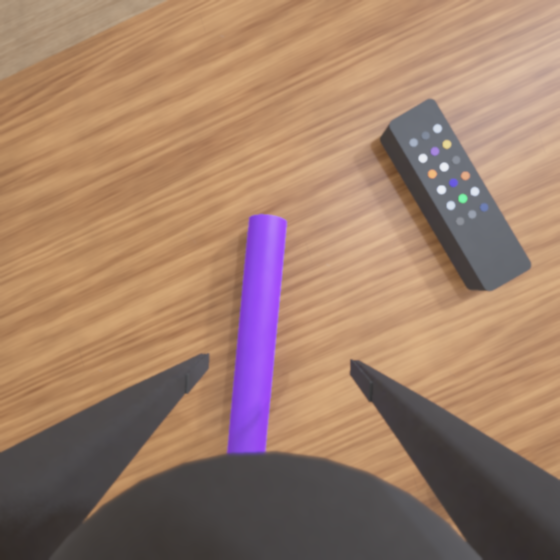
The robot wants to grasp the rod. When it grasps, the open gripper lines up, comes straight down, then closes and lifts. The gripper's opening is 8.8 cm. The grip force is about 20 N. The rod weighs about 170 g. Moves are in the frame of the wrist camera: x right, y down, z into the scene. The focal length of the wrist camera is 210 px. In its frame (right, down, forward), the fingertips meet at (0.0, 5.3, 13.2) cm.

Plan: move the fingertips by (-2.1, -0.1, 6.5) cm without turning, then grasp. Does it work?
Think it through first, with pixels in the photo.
Open fingertips: (210, 332) and (303, 336)
Their height above the table: 0.7 cm
Way in: clear.
The fingers overlap it by 2.6 cm from their tips.
Width at the pads: 3.3 cm
Once gripped, the pads press on it head-on.
Weight: about 170 g
Center of mass: (257, 337), 0.1 cm horizontally from the middle of where it's gripped
The pads can hold that.
Answer: Yes

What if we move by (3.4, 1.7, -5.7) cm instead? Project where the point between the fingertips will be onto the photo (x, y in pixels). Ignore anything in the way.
(376, 476)

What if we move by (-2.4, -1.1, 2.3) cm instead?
(246, 336)
